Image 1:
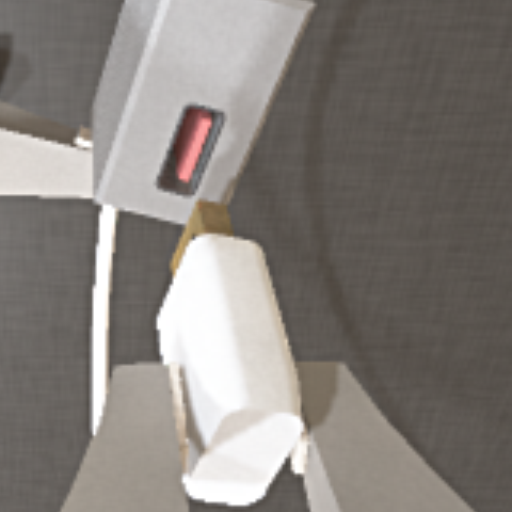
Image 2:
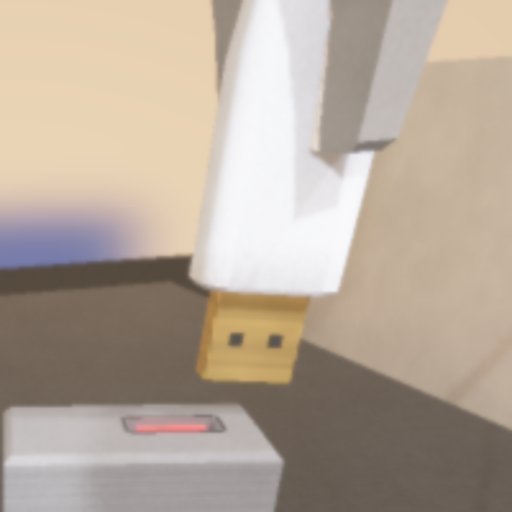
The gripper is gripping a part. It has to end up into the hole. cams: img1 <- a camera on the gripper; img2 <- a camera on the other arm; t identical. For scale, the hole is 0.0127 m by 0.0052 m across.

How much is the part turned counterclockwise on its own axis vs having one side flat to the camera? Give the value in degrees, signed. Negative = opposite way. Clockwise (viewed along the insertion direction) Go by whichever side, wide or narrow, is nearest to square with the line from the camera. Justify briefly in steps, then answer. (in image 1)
Across its leading end, its midline runs from (183, 231) to (212, 237)
Square to the camera, that would run from (182, 237) to (213, 231)
So it's rolled about 29° clockwise
So: -29
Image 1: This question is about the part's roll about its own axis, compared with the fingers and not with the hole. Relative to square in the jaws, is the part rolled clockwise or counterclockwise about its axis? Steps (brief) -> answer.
Across its leading end, its midline runs from (183, 231) to (212, 237)
Square in the fingers, that would run from (182, 235) to (213, 233)
So it's rolled about 16° clockwise
So: Clockwise
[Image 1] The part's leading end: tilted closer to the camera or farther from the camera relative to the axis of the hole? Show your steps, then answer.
Leading end at (197, 234)
30 mm back along its center line: (227, 380)
If it were straight, that would be at (223, 364)
The difference has a component of 16.0 px farther from the camera
At about 6.21 px/mm, that's 16.0 / 6.21 = 2.6 mm
Its tail end leans asin(2.6 / 30) = 5° that way, so its leading end points closer to the camera
So: Closer
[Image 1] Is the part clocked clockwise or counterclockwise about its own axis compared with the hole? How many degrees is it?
Counterclockwise, 1 degree
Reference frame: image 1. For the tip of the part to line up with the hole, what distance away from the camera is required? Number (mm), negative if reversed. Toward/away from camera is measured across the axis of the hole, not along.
-10.7
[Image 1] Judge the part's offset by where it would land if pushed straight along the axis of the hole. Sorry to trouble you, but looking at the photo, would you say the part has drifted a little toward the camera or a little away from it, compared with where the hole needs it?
away
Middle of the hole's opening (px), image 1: (189, 151)
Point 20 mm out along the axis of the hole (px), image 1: (205, 224)
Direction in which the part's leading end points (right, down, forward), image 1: [-0.02, -0.71, 0.70]
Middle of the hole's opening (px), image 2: (172, 424)
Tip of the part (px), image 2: (241, 378)
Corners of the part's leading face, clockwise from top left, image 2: (195, 372), (278, 376), (289, 384), (203, 380)
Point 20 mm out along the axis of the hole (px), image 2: (188, 271)
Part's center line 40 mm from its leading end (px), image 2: (315, 27)
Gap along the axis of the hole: 4.9 mm
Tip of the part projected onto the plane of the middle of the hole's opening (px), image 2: (236, 411)
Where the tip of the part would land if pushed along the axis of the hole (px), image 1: (194, 217)
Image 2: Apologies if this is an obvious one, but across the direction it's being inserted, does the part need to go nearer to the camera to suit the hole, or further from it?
nearer
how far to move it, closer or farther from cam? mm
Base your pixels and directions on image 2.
closer, 6.8 mm
